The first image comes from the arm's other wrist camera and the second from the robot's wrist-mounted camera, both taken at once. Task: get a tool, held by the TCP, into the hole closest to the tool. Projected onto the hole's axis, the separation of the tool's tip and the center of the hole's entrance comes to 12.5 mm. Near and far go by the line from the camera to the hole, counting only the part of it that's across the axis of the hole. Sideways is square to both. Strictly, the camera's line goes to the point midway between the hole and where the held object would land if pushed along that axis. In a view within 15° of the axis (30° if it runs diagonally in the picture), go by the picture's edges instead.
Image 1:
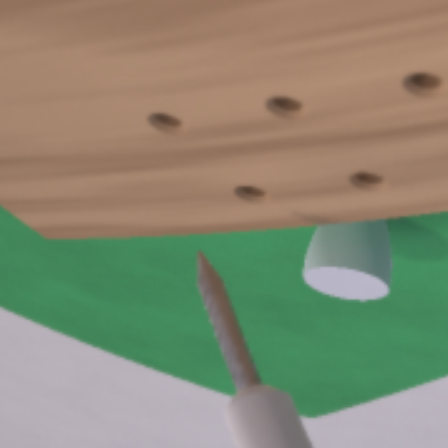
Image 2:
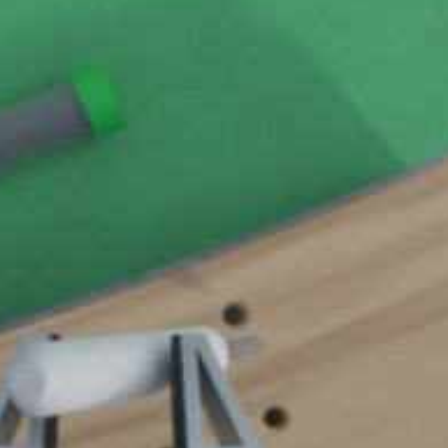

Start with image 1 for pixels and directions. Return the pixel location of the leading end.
[199, 251]
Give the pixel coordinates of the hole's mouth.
[252, 194]
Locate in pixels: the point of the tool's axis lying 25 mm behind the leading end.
[256, 404]
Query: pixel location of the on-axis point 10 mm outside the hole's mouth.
[239, 253]
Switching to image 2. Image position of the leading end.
[265, 344]
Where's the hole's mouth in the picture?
[233, 315]
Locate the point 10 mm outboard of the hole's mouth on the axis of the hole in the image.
[238, 317]
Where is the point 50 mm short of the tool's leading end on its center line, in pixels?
[118, 368]
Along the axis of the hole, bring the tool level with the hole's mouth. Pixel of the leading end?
[257, 340]
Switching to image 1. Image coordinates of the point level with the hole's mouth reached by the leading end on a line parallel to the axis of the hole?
[216, 177]
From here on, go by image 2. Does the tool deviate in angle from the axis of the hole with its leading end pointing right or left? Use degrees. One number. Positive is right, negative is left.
29.5
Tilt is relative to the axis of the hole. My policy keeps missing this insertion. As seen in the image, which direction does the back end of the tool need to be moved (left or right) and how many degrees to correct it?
Right, 29.5 degrees
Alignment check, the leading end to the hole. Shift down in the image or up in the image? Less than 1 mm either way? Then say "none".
up
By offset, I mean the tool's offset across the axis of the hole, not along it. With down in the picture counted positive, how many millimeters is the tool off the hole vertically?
4.6 mm
